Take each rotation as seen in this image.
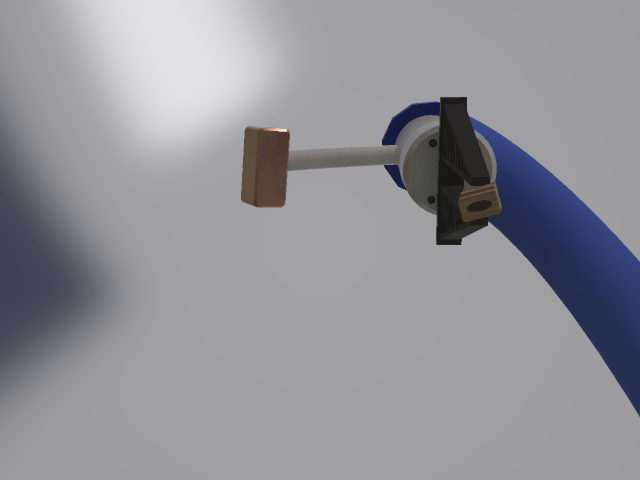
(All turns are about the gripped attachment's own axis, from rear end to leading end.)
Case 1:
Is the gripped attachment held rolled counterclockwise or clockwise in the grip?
Counterclockwise
